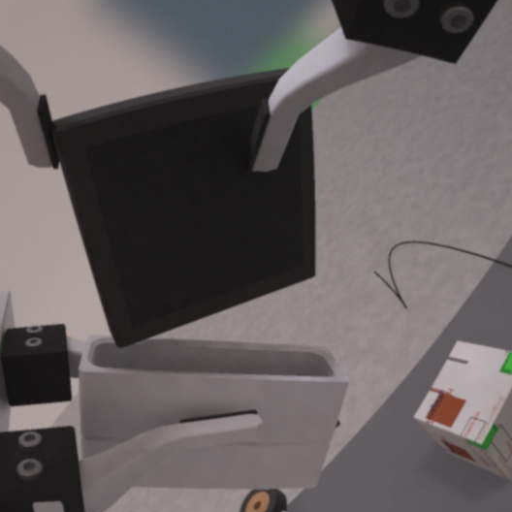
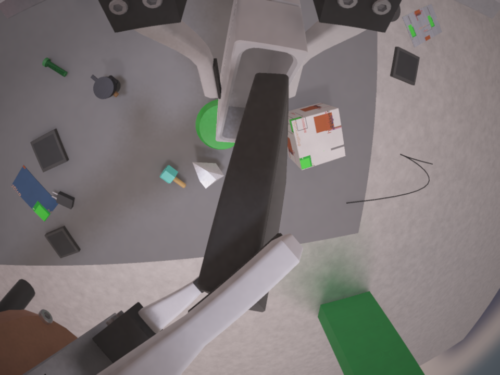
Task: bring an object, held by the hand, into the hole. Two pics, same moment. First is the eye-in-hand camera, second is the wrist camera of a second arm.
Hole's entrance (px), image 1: (216, 356)
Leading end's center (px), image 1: (217, 303)
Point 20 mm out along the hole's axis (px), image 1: (226, 273)
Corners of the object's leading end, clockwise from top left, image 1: (112, 331), (298, 264), (313, 277), (120, 348)
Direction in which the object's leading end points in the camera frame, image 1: [0.17, 0.76, 0.63]
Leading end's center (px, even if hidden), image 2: (274, 139)
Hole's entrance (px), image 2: (248, 108)
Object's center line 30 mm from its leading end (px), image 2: (258, 229)
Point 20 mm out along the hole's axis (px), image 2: (247, 168)
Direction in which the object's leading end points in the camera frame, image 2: [0.19, -0.86, 0.47]
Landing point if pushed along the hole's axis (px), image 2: (274, 111)
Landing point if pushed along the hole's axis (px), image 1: (212, 340)
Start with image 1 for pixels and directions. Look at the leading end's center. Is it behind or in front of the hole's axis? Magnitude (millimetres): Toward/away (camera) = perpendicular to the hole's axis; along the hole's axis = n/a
Behind, 8.3 mm
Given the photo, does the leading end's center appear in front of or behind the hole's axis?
Behind
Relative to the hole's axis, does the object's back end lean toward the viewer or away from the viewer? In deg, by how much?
Toward, 15.7°
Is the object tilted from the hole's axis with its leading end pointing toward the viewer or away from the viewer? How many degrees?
Away, 15.7°
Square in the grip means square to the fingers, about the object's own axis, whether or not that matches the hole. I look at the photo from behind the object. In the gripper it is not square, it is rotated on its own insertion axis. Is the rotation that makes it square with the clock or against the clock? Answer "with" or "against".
with
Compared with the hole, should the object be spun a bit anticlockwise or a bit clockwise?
clockwise
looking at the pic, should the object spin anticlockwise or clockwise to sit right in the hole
clockwise
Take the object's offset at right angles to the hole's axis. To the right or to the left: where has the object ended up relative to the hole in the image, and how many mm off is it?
To the left, 1.4 mm
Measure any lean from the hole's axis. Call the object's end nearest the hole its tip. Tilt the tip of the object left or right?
Left
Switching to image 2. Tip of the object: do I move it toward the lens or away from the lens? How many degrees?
Toward the lens, 16.8°
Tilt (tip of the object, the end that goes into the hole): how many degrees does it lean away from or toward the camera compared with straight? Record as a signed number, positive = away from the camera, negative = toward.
16.8°
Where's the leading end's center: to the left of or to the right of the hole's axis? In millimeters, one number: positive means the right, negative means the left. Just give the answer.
8.2
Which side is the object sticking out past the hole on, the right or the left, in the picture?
right
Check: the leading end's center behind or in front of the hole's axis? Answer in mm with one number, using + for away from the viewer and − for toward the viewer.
2.0
